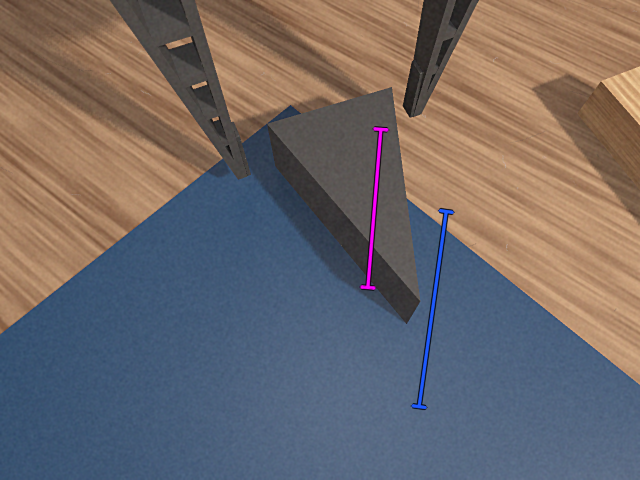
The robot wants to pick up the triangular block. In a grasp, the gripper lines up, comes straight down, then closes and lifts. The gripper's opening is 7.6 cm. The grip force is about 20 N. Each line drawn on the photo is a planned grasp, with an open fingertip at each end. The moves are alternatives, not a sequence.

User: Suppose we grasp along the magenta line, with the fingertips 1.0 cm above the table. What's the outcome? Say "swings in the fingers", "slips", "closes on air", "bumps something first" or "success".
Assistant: bumps something first

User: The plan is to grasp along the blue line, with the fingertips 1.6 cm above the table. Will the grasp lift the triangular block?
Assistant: No.
